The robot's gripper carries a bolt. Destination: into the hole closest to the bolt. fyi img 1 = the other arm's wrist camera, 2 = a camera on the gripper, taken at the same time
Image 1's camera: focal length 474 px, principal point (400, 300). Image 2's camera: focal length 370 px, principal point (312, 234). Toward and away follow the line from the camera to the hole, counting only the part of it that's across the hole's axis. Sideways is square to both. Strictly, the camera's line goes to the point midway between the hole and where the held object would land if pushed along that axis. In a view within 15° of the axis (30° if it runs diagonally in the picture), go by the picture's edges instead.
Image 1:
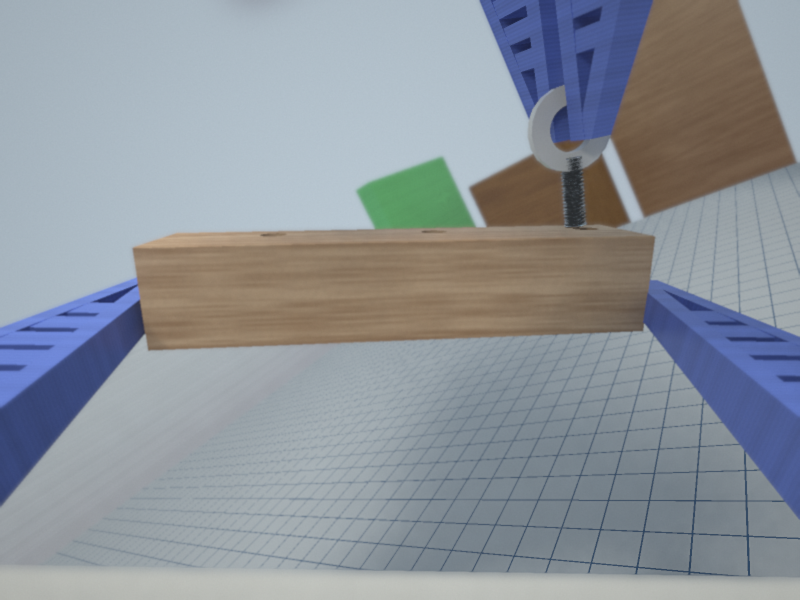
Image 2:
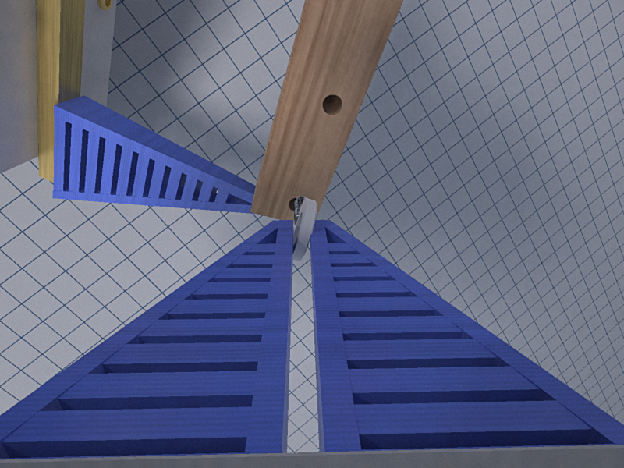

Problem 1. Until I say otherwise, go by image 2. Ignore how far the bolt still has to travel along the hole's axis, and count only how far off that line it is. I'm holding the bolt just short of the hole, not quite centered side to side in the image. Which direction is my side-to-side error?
Rightward.
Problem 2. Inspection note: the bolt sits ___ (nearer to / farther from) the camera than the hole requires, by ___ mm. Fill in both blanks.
Nearer to, 1.1 mm
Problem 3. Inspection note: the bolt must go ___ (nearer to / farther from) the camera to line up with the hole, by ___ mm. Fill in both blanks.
Farther from, 1.1 mm
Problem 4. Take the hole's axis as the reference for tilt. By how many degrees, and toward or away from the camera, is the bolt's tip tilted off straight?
10 degrees, away from the camera.
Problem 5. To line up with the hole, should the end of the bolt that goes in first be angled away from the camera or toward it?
toward
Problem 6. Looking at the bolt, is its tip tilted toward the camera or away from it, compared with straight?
away
